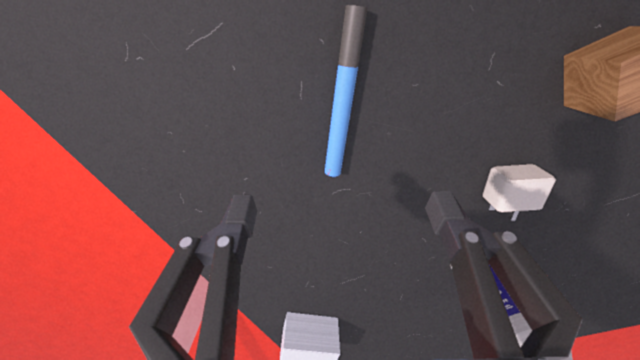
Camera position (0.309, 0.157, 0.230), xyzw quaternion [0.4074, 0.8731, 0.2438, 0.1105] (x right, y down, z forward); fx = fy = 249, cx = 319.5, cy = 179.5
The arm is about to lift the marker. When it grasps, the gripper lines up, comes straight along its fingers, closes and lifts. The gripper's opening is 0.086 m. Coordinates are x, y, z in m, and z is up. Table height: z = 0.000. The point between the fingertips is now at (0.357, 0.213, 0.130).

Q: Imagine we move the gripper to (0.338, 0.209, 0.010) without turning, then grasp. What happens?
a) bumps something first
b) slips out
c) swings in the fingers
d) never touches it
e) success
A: e
